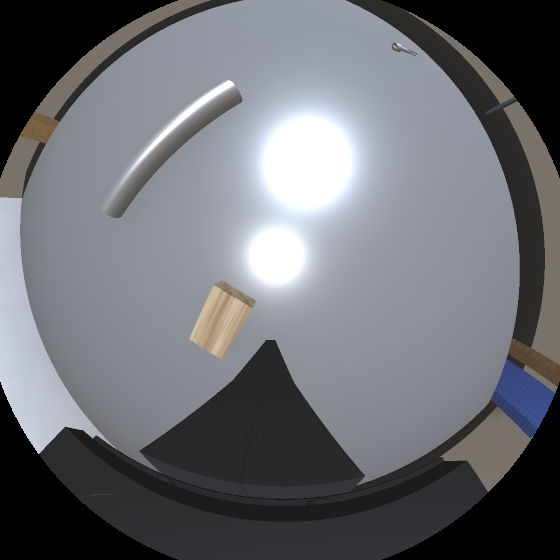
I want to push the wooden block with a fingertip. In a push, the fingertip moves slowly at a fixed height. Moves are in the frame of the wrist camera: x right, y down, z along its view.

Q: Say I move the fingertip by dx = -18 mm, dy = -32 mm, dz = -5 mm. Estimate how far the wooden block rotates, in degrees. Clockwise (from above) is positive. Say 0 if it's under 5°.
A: -26

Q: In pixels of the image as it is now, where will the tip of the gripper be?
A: (243, 303)

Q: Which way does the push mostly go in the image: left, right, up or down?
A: up
